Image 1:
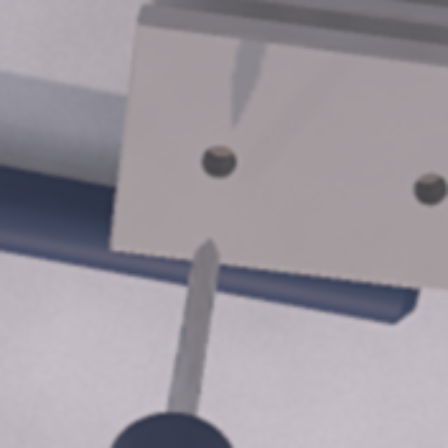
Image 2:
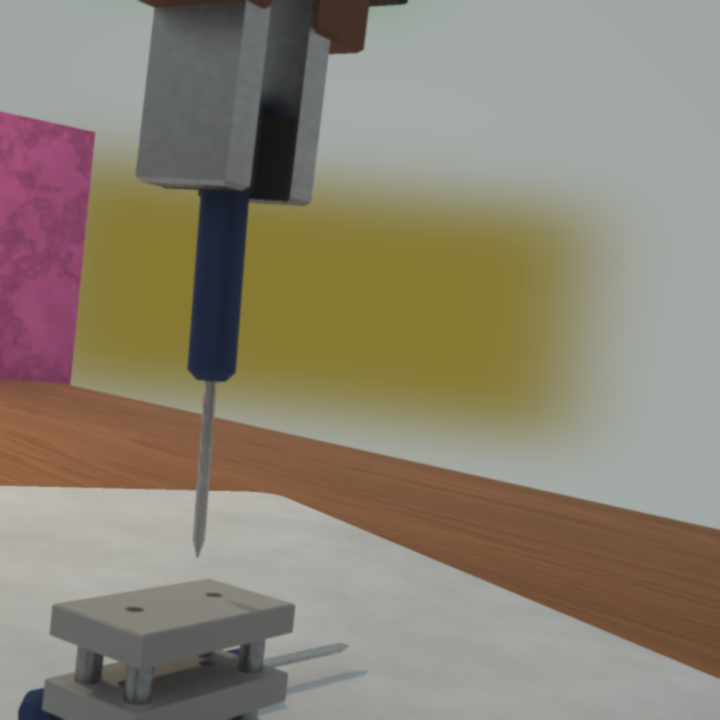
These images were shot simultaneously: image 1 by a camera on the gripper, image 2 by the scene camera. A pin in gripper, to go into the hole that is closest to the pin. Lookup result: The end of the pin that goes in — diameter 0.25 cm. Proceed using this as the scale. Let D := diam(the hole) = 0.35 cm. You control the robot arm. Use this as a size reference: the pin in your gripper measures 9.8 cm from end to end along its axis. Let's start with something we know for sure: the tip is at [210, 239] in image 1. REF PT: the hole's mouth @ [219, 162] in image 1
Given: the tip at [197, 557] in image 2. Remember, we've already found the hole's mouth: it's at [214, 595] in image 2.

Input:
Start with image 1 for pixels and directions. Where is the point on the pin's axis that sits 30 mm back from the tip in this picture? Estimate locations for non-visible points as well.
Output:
[182, 408]
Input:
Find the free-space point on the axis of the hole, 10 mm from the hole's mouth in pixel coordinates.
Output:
[212, 201]
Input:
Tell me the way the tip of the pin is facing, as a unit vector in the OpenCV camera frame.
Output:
[-0.04, -0.33, 0.94]
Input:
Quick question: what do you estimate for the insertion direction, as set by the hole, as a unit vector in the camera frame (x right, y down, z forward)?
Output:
[-0.04, -0.29, 0.95]
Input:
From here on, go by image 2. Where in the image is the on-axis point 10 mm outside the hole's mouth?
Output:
[219, 546]
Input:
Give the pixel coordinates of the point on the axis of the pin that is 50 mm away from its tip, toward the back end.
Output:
[215, 314]
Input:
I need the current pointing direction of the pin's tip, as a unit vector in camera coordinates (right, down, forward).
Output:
[-0.08, 1.00, 0.00]
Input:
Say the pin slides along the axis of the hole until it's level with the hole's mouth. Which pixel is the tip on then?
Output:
[194, 589]
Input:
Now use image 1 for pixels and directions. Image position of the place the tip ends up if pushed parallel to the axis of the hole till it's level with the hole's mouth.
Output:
[214, 212]
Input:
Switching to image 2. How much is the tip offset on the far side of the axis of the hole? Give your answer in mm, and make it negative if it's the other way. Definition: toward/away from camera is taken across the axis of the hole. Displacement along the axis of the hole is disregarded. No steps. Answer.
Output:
4
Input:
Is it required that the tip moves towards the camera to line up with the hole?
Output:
Yes
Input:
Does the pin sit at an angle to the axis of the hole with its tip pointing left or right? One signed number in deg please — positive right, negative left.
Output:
1
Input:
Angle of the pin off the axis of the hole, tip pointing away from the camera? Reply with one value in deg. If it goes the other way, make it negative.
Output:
-1
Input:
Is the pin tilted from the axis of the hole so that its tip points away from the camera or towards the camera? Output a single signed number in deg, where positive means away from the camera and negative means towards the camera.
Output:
-1
